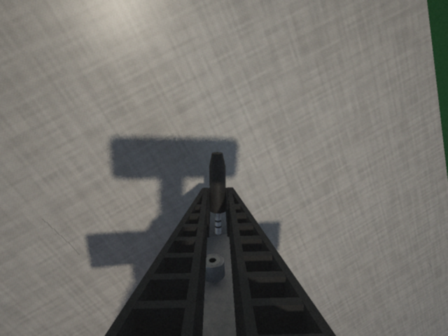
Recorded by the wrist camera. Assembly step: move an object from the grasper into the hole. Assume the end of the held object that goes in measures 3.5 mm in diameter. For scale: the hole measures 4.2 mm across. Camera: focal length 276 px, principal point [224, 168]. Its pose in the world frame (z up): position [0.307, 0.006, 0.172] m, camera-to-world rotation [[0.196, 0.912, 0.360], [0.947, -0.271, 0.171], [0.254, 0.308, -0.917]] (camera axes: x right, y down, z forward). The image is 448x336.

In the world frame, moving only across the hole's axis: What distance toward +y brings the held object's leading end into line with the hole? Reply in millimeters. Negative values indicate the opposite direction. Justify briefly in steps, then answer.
Move to the right ≈ -4.4 mm, along [0.14, 0.97, 0.18]
Move further from the camera ≈ -2.4 mm, along [0.03, 0.18, -0.98]
y: -4.4 × 0.97 + -2.4 × 0.18 = -4.7 mm
Final answer: -4.7
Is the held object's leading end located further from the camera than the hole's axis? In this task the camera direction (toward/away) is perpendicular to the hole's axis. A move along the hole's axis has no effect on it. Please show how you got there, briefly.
Tip at [218, 233], hole at [212, 260]
Gap along the axis ≈ 15.4 mm
Pushed straight in, it lands at [220, 256]
Its miss has a component of 2.7 px further from the camera
Scale that way ≈ 1.12 px/mm
Offset = 2.7 / 1.12 = 2.4 mm
Final answer: yes
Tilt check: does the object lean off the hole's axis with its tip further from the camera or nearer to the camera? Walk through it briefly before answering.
Tip at [218, 233]
30 mm back along its center line: [217, 182]
If it were straight, that would be at [214, 183]
The difference has a component of 1.6 px further from the camera
At about 0.73 px/mm, that's 1.6 / 0.73 = 2.2 mm
Its rear end leans asin(2.2 / 30) = 4° that way, so its tip points nearer to the camera
Final answer: nearer
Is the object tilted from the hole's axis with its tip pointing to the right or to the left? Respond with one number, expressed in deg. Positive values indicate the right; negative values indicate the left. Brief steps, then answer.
Tip at [218, 233]
30 mm back along its center line: [217, 182]
If it were straight, that would be at [214, 183]
The difference has a component of 3.2 px to the right
At about 1.92 px/mm, that's 3.2 / 1.92 = 1.7 mm
Its rear end leans asin(1.7 / 30) = 3° that way, so its tip points to the left
Final answer: -3
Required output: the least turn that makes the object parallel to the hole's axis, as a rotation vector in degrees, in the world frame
[1, 4, 4]
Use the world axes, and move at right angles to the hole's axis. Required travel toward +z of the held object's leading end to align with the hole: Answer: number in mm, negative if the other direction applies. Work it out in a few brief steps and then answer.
Move to the right ≈ -4.4 mm, along [0.14, 0.97, 0.18]
Move further from the camera ≈ -2.4 mm, along [0.03, 0.18, -0.98]
z: -4.4 × 0.18 + -2.4 × -0.98 = 1.6 mm
Final answer: 1.6
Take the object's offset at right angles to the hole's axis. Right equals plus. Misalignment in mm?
4.4 mm
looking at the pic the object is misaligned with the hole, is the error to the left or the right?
to the right
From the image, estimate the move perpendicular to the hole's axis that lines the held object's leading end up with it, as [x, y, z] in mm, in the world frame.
[-0.7, -4.7, 1.5]
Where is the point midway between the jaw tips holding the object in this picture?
[217, 199]
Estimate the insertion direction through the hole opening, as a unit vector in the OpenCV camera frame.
[0.06, 0.94, 0.33]
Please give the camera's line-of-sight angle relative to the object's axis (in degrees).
62
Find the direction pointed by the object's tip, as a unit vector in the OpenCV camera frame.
[0.01, 0.97, 0.26]
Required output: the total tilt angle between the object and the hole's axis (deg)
5
